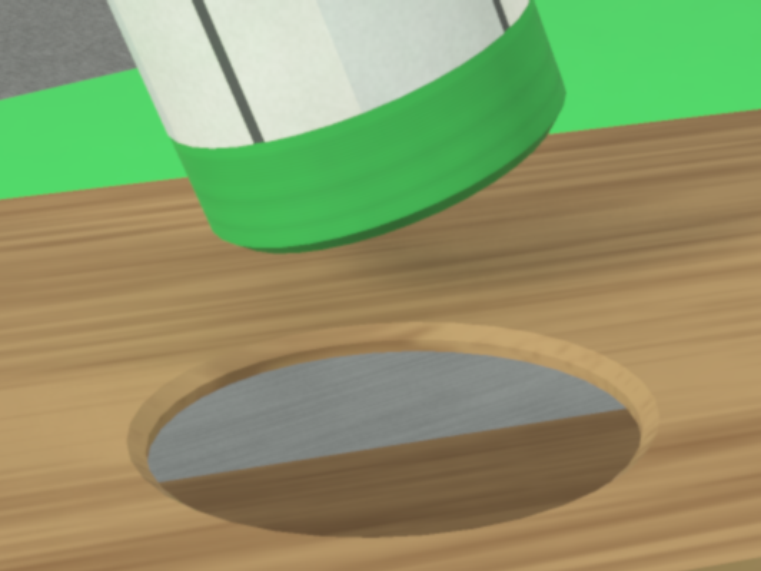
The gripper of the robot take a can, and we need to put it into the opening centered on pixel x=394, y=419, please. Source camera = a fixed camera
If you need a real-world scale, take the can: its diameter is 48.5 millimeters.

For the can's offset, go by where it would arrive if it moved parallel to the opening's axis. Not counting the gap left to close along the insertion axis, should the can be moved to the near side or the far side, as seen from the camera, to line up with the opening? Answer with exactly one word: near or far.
near
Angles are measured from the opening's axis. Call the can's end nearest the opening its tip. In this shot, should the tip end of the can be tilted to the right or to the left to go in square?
It should be tilted to the left.
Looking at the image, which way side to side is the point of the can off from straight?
Right
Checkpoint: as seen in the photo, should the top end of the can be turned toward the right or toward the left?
right
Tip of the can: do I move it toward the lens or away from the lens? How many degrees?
Toward the lens, 2°
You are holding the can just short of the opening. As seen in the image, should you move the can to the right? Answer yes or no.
No
